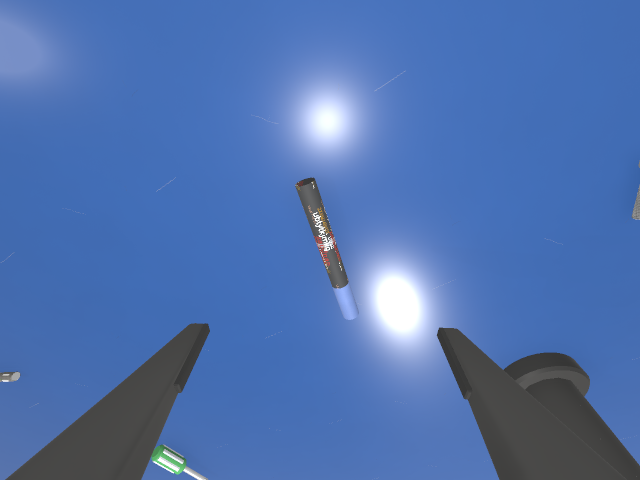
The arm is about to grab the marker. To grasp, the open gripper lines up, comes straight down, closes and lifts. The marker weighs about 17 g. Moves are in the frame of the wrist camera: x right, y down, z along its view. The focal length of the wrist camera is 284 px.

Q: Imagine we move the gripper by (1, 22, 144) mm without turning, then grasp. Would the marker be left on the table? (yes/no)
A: no

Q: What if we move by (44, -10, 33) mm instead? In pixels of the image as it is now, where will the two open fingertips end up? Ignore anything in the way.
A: (305, 292) and (489, 295)

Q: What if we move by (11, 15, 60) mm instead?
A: (260, 322) and (417, 324)

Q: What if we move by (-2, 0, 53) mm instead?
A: (238, 302) and (401, 304)

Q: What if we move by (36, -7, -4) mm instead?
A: (284, 315) and (521, 319)
